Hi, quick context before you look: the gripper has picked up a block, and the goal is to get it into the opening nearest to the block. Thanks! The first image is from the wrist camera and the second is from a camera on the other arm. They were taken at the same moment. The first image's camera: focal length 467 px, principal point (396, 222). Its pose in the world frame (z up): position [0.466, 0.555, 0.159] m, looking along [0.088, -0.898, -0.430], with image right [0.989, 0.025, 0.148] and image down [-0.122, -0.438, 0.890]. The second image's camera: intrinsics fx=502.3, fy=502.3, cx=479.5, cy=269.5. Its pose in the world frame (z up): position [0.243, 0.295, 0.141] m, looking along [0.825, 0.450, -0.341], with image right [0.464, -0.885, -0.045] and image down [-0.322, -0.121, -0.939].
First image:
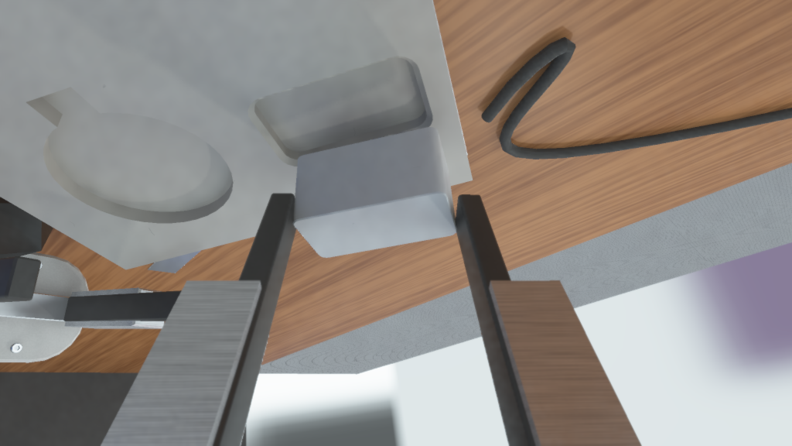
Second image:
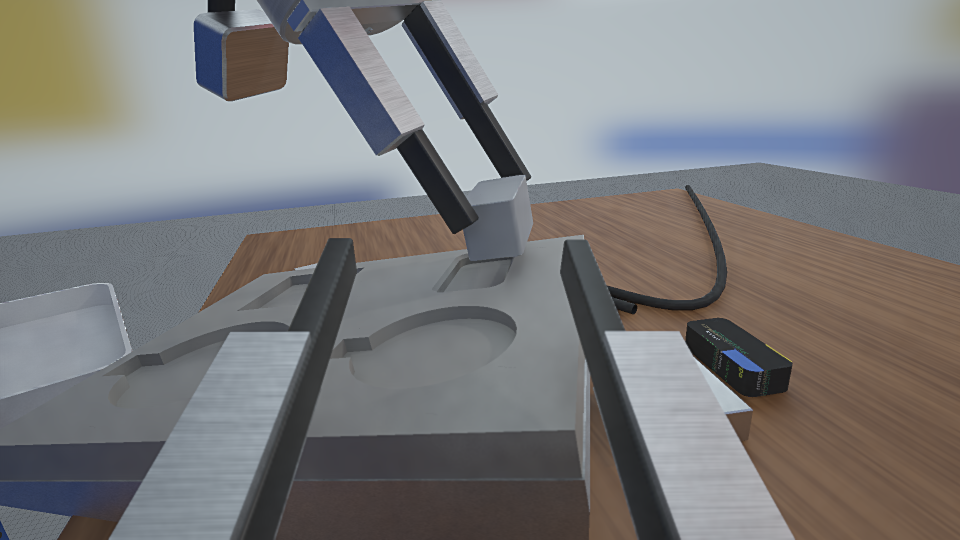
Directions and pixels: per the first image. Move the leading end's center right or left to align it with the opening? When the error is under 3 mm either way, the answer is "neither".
left

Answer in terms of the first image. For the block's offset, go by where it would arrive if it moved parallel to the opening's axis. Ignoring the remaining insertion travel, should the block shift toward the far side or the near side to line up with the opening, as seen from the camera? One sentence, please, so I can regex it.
It should shift toward the near side.

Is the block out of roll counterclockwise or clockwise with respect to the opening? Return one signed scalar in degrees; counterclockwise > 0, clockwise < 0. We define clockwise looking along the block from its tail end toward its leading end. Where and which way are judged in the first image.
-1

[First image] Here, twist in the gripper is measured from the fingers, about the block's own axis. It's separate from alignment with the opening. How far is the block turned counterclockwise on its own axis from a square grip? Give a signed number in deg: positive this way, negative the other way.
+17

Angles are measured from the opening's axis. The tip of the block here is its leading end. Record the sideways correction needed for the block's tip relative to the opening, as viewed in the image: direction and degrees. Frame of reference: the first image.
Left, 3°

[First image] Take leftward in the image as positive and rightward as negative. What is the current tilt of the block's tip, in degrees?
-3°
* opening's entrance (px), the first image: (343, 117)
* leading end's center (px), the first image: (374, 164)
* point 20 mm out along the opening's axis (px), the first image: (346, 158)
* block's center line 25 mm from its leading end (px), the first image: (377, 220)
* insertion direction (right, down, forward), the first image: [-0.11, -0.83, 0.55]
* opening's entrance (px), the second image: (477, 268)
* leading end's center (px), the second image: (503, 240)
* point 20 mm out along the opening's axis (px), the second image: (470, 232)
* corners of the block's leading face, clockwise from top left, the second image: (488, 227), (534, 222), (522, 256), (468, 261)
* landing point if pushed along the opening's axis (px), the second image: (507, 261)
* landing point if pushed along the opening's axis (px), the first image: (372, 141)
